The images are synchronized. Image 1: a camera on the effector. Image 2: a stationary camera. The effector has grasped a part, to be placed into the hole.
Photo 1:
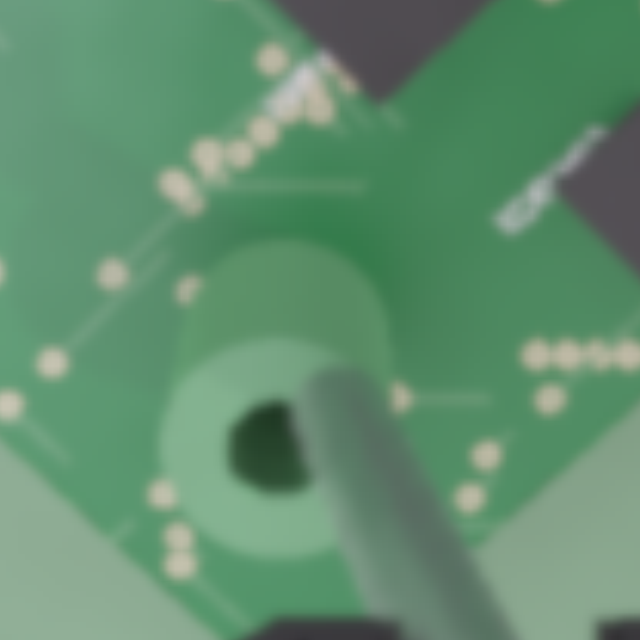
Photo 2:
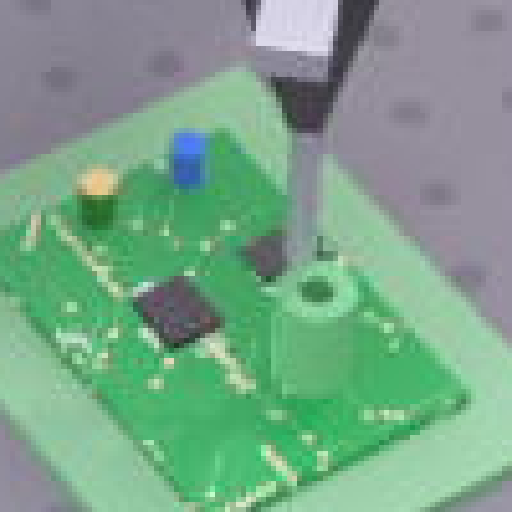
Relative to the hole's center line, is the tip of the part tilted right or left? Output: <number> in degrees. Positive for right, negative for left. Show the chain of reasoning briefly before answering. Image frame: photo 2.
Tip at (299,260)
20 mm back along its center line: (305,147)
If it were straight, that would be at (308,162)
The difference has a component of 3.8 px left
At about 7.37 px/mm, that's 3.8 / 7.37 = 0.5 mm
Its back end leans asin(0.5 / 20) = 1° that way, so its tip points right
Answer: 1

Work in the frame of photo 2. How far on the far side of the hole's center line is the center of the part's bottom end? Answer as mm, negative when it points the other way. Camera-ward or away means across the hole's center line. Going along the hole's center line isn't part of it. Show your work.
Photo 2: tip at (299,260), hole at (317,290)
Photo 1: tip at (337,407), hole at (278,450)
Let g be the gap along the axis, d the offset away from photo 2's camera, and s the offset to the right in photo 2
s ≈ -2.8 mm
In photo 2 it looks 3.8 mm out along the axis: 0.67 g + 0.74 d = 3.8
In photo 1 it looks 2.6 mm across the axis (right is positive): 0.99 d + 0.16 s = 2.6
Solving: g = 2.3 mm, d = 3.1 mm
Answer: 3.1

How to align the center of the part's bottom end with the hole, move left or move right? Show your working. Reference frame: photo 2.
Tip at (299,260), hole at (317,290)
Gap along the axis ≈ 2.3 mm
Pushed straight in, it lands at (298,272)
Its miss has a component of 20.1 px left
Scale that way ≈ 7.21 px/mm
Offset = 20.1 / 7.21 = 2.8 mm
Answer: right

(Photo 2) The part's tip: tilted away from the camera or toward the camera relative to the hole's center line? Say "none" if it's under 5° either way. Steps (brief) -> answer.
Tip at (299,260)
20 mm back along its center line: (305,147)
If it were straight, that would be at (308,162)
The difference has a component of 15.5 px away from the camera
At about 5.32 px/mm, that's 15.5 / 5.32 = 2.9 mm
Its back end leans asin(2.9 / 20) = 8° that way, so its tip points toward the camera
Answer: toward
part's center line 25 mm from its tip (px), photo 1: (440,625)
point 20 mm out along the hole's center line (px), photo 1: (267,638)
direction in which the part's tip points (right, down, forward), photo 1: [-0.21, -0.14, 0.97]
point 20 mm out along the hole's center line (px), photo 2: (326,192)
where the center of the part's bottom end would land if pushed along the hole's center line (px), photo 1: (337,390)

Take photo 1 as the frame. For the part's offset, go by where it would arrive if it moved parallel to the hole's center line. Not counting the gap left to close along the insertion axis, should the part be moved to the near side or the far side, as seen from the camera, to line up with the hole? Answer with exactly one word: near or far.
far

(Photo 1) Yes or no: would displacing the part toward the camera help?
No
